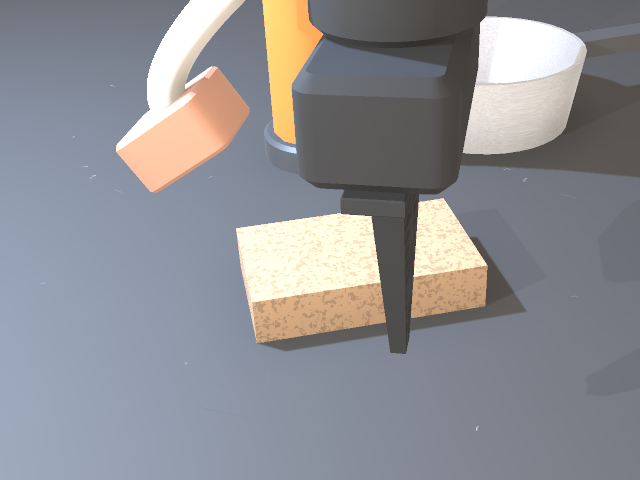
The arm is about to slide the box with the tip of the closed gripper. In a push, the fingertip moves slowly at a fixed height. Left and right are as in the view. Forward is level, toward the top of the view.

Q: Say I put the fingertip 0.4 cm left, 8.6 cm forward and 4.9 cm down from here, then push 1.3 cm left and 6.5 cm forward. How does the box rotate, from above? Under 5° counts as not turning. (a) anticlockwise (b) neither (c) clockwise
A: b
